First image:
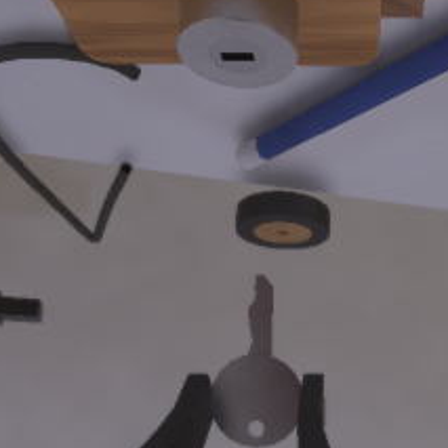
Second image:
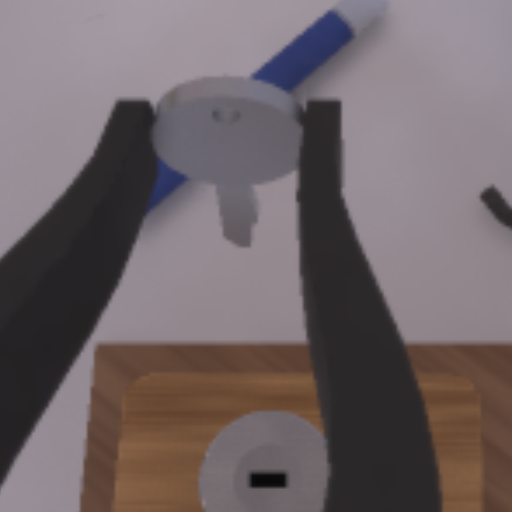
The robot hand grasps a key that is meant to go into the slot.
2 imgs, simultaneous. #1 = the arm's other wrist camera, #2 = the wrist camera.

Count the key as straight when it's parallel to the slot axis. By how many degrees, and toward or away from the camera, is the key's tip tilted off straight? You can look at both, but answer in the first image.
13 degrees, toward the camera.

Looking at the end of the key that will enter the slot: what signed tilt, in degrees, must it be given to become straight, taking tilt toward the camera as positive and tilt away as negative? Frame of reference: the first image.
-13°

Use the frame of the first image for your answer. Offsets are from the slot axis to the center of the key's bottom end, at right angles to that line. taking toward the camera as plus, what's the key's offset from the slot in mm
-33.5 mm

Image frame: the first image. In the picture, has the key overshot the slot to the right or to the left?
It has overshot to the right.

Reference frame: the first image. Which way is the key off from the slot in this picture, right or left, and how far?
Right, 7.5 mm

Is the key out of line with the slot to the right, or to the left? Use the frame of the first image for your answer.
right
